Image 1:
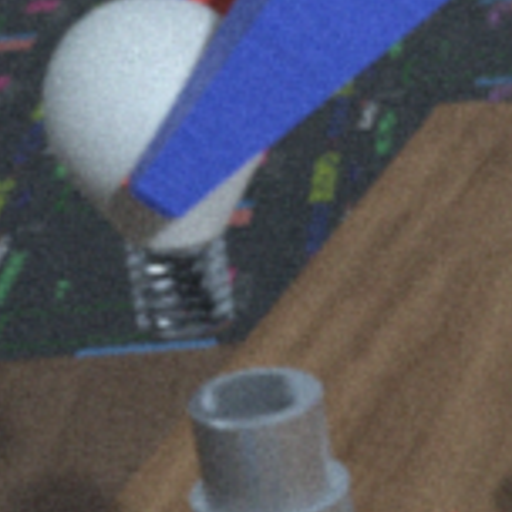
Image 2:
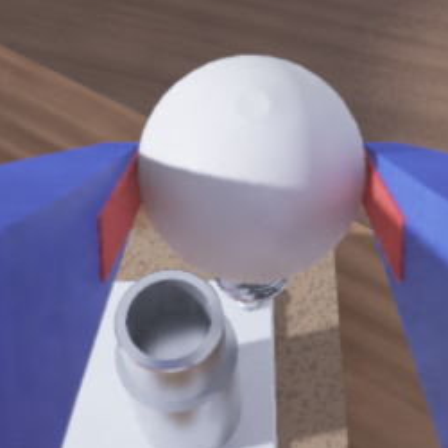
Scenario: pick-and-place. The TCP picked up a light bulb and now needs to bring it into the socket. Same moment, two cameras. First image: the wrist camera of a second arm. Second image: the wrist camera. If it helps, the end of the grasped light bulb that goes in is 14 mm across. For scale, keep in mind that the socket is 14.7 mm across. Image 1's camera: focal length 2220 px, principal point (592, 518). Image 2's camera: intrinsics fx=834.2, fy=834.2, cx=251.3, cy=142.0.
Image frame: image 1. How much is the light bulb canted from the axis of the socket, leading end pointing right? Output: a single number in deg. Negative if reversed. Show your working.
Leading end at (186, 322)
30 mm back along its center line: (159, 122)
If it were straight, that would be at (151, 124)
The difference has a component of 7.9 px right
At about 7.36 px/mm, that's 7.9 / 7.36 = 1.1 mm
Its top leans asin(1.1 / 30) = 2° that way, so its leading end points left
=> -2
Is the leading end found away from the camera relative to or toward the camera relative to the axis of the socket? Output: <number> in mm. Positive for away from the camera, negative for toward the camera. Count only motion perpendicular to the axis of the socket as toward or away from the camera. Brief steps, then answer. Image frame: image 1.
Image 1: leading end at (186, 322), socket at (254, 394)
Image 2: leading end at (251, 267), socket at (168, 318)
Let g be the gap along the axis, d the offset away from image 1's camera, and s the offset to the right in image 1
s ≈ -7.9 mm
In image 1 it looks 11.8 mm out along the axis: 0.91 g + 0.42 d + 0.01 s = 11.8
In image 2 it looks 15.4 mm across the axis (right is positive): 0.92 d - 0.38 s = 15.4
Solving: g = 6.8 mm, d = 13.5 mm
=> 13.5
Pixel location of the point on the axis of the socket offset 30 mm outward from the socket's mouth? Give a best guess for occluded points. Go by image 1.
(223, 195)
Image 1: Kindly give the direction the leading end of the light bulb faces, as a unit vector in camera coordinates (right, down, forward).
[0.04, 0.89, 0.46]
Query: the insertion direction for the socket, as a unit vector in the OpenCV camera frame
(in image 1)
[0.07, 0.87, 0.48]
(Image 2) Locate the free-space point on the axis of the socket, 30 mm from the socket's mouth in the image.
(149, 233)
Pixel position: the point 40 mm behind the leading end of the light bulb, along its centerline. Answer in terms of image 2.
(251, 136)
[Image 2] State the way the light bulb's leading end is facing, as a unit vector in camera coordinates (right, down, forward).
[0.00, 0.54, 0.84]
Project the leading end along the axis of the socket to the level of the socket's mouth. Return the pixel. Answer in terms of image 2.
(252, 284)
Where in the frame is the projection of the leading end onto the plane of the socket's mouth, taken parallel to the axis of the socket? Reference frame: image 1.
(193, 365)
